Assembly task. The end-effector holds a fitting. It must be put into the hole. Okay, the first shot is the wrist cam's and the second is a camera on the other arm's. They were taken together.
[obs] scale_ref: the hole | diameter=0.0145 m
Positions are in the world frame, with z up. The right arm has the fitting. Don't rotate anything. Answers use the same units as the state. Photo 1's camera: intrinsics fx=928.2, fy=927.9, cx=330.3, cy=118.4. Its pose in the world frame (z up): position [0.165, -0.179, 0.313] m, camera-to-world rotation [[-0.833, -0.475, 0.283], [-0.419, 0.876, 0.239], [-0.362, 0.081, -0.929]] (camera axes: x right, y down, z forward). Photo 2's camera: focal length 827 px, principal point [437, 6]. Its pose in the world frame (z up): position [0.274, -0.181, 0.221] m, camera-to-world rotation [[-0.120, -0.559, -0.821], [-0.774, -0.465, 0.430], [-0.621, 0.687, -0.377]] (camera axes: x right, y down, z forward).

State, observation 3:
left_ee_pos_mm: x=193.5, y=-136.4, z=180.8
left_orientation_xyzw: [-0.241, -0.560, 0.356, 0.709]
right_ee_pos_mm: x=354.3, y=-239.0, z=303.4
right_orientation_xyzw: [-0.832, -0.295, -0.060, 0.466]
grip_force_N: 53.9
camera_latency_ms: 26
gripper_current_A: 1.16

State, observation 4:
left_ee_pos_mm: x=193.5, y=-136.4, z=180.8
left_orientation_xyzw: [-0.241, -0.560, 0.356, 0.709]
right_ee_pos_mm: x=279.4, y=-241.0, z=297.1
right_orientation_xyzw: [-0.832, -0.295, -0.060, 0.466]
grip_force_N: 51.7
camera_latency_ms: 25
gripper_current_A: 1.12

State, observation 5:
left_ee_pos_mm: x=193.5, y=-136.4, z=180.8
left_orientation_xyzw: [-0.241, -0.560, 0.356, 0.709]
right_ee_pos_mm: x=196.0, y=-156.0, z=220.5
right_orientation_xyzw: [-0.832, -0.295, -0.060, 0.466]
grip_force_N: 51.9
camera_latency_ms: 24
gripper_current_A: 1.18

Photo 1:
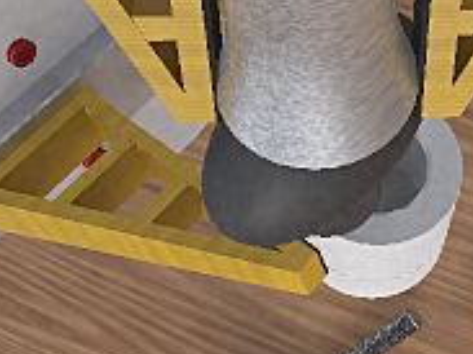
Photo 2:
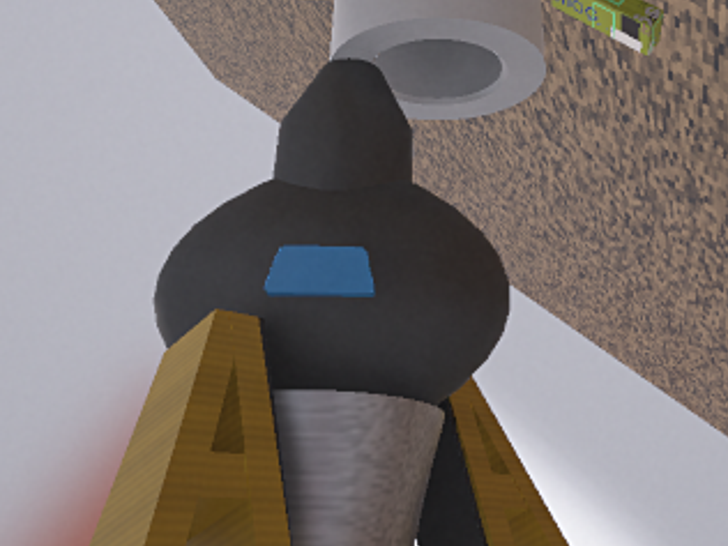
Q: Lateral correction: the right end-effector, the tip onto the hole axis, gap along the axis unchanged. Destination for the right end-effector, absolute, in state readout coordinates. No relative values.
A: x=194.3, y=-163.3, z=214.6

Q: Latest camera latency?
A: 24 ms
